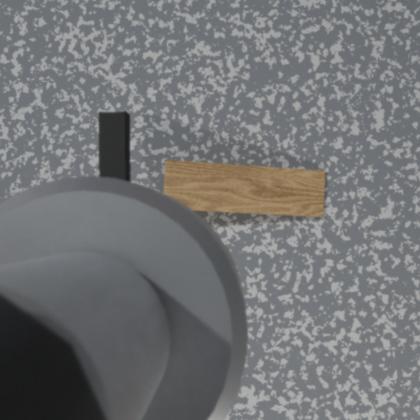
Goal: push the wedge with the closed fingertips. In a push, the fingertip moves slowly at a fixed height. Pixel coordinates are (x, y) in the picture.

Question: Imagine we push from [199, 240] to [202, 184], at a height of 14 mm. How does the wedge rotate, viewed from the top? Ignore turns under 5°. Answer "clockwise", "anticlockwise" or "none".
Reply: clockwise
